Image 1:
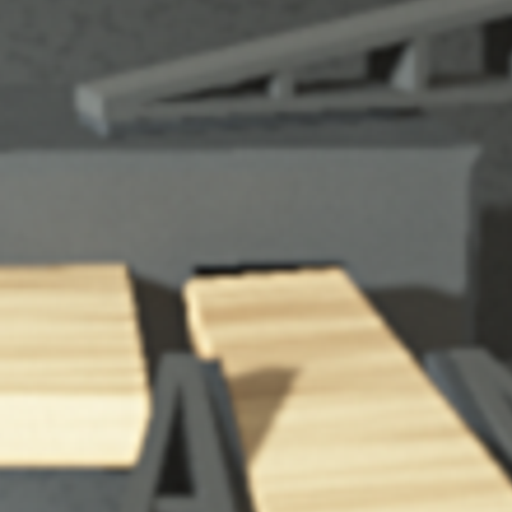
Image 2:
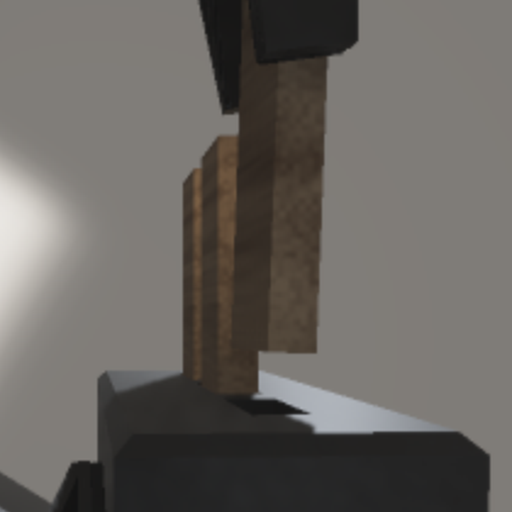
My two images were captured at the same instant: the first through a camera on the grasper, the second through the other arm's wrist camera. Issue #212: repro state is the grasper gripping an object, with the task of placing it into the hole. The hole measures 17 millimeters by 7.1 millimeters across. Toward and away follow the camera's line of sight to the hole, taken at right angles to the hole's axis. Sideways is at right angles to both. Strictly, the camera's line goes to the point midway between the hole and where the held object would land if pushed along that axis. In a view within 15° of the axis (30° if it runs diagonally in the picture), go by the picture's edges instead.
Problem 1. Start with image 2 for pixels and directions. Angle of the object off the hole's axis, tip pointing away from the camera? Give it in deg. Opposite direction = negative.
-1.2

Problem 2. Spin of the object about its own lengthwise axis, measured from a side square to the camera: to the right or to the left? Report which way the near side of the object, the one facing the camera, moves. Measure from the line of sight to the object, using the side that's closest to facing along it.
right

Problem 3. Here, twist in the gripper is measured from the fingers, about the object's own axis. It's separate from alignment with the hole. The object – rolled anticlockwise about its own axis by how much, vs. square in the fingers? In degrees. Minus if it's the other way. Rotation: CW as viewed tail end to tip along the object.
+4.3

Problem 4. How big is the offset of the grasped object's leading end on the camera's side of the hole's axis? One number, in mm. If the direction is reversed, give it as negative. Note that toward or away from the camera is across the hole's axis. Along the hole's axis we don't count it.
-2

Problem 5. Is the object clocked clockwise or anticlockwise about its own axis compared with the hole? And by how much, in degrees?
anticlockwise, 4.3 degrees

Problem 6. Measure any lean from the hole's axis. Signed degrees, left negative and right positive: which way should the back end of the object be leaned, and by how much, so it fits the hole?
-1.9°

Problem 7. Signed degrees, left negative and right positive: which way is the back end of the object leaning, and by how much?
+1.9°
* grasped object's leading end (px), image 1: [265, 304]
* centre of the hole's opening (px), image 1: [269, 295]
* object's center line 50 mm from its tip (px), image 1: [362, 490]
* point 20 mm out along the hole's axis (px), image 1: [300, 355]
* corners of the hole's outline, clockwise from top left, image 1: [192, 264], [348, 262], [346, 325], [192, 327]
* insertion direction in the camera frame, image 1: [-0.02, -0.18, 0.98]
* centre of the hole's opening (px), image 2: [264, 405]
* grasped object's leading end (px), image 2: [270, 350]
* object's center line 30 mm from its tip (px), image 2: [278, 114]
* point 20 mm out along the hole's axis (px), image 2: [264, 246]
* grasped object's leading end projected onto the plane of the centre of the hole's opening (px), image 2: [269, 404]
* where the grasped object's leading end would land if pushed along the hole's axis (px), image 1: [256, 285]
